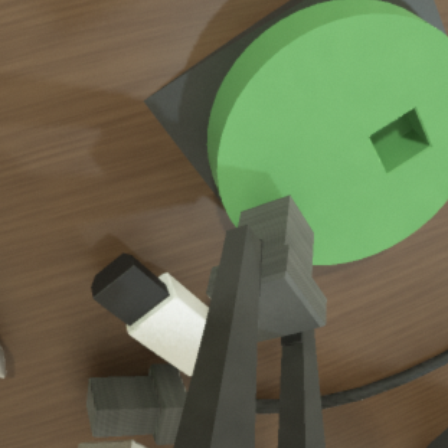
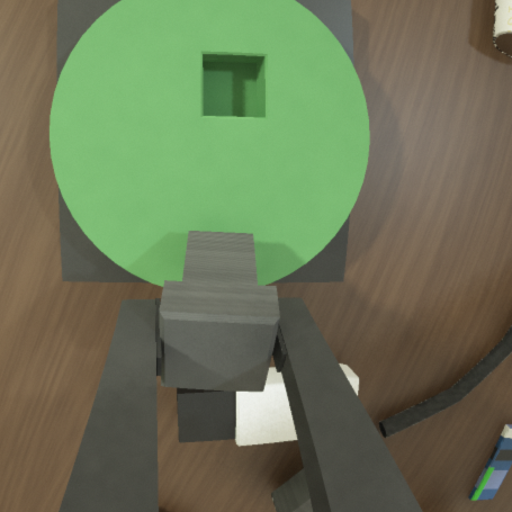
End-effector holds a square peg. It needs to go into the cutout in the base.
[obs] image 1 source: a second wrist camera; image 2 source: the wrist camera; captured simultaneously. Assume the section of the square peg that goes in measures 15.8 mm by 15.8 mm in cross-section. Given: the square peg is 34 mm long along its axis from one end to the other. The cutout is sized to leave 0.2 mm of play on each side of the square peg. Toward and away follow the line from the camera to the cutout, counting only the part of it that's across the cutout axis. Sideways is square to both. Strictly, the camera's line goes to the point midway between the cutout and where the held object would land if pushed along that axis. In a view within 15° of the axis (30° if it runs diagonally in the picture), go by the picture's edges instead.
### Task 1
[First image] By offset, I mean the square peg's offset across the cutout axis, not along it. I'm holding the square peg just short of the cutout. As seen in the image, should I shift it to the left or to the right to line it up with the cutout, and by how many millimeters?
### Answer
To the right, 43.3 mm
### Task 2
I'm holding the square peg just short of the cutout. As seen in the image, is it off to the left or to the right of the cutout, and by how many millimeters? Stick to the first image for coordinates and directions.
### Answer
To the left, 43.3 mm
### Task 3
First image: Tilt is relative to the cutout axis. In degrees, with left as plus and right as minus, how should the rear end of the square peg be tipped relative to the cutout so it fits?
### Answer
-20.5°
